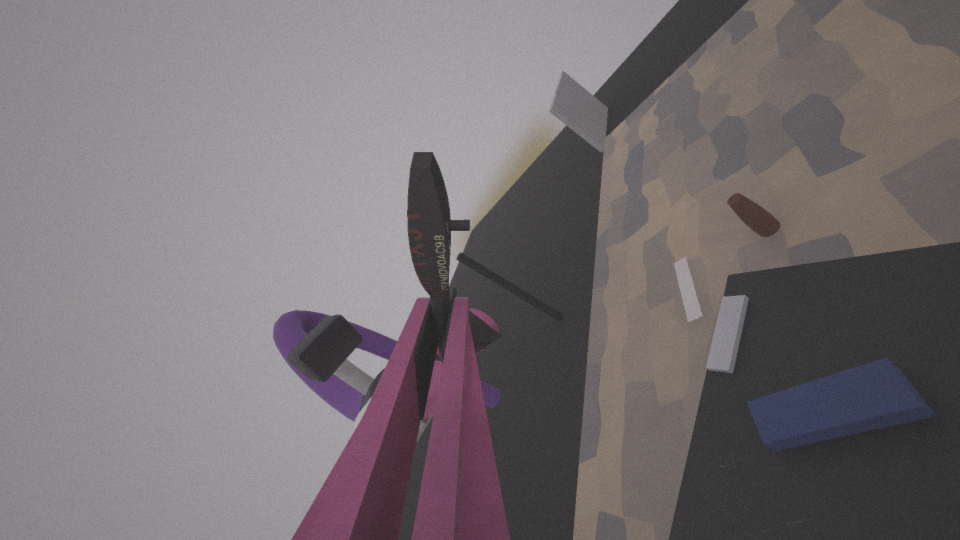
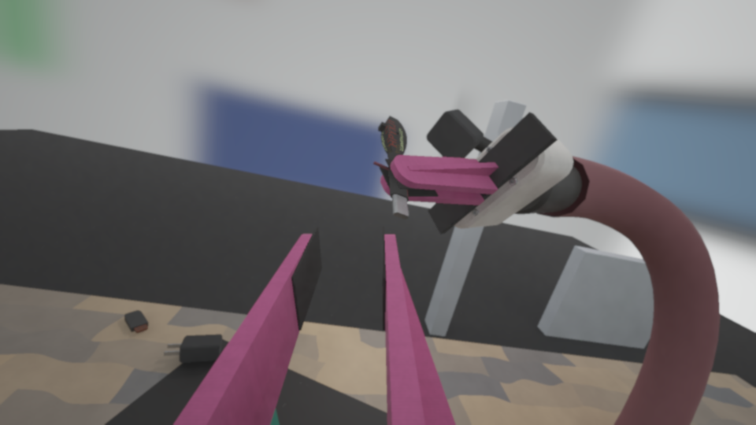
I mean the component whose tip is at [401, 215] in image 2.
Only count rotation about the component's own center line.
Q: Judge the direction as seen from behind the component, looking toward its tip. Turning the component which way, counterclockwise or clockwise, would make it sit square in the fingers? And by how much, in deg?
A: Clockwise, 1 degree
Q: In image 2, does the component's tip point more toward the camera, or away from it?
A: Toward
